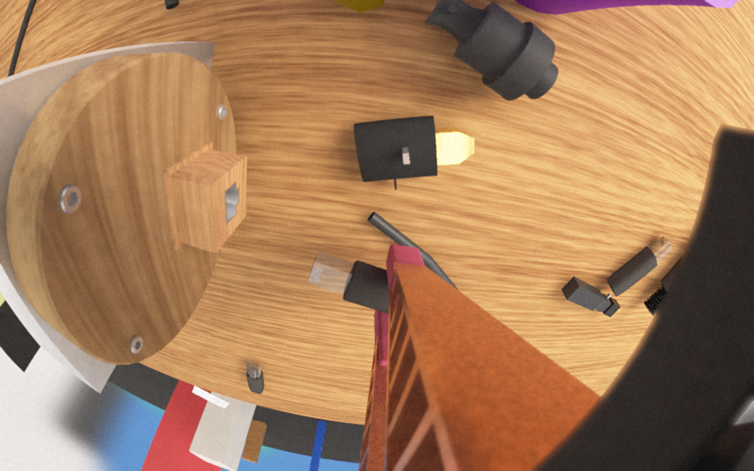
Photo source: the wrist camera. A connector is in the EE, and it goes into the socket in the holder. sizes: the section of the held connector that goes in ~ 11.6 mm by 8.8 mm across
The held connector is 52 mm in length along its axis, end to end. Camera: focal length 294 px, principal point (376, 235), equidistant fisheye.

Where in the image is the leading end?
(312, 267)
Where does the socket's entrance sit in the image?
(230, 203)
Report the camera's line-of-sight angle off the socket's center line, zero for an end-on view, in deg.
66 degrees
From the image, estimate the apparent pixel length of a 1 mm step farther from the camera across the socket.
1.2
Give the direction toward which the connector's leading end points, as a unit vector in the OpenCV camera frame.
[-0.93, -0.33, -0.16]
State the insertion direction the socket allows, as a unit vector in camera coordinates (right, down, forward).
[-0.97, -0.23, -0.08]
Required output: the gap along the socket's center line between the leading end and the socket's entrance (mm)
30 mm
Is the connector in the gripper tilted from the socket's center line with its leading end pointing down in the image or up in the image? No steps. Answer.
up
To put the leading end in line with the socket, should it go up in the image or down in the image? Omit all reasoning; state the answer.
up
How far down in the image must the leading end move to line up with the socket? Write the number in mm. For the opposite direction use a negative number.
-15
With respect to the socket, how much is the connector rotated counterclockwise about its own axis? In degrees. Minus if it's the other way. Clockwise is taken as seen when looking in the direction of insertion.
-3
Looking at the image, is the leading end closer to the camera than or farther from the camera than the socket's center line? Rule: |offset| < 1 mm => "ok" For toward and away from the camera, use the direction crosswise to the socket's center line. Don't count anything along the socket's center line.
farther
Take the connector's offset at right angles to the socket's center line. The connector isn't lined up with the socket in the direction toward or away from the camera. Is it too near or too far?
Too far
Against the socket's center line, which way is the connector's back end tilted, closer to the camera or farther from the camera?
farther
